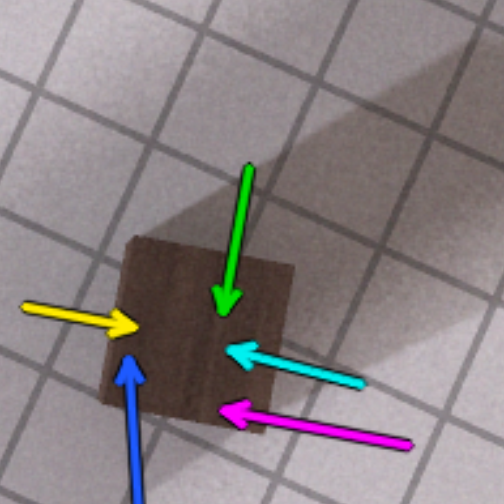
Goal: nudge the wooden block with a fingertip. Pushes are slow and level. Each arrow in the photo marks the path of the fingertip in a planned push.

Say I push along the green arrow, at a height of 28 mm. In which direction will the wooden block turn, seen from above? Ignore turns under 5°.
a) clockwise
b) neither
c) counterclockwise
a
